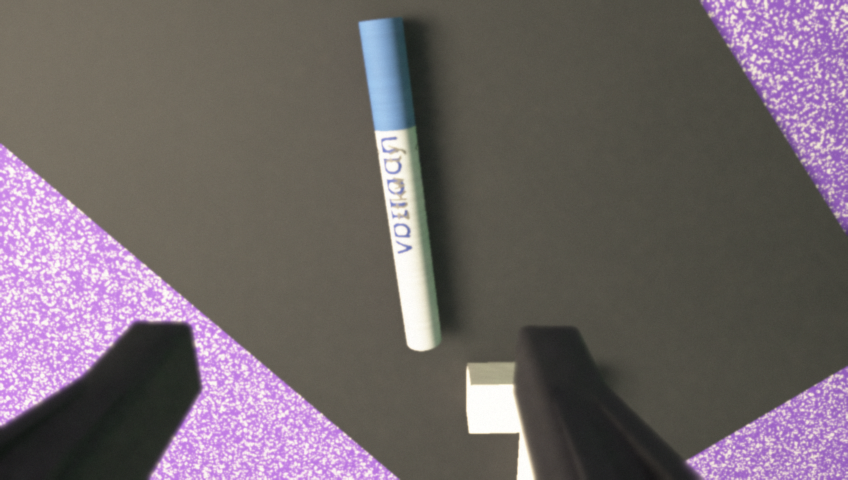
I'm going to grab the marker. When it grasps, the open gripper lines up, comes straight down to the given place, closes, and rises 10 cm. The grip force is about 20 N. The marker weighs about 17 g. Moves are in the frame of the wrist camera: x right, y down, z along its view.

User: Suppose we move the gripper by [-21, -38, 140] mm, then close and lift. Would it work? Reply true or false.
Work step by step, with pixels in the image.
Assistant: Open fingertips: [287, 195] and [409, 197]
Their height above the table: 5 mm
Way in: a finger hits the marker at [410, 218].
Answer: false

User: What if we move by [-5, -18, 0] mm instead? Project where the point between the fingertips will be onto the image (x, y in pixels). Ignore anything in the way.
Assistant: [326, 250]

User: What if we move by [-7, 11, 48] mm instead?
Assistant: [352, 359]
